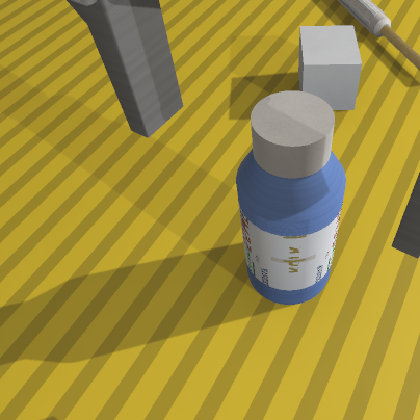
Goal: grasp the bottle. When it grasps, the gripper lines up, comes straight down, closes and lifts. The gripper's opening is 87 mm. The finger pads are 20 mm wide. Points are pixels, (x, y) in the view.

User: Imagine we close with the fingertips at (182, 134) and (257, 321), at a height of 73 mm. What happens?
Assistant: The fingers miss it, and close on air.
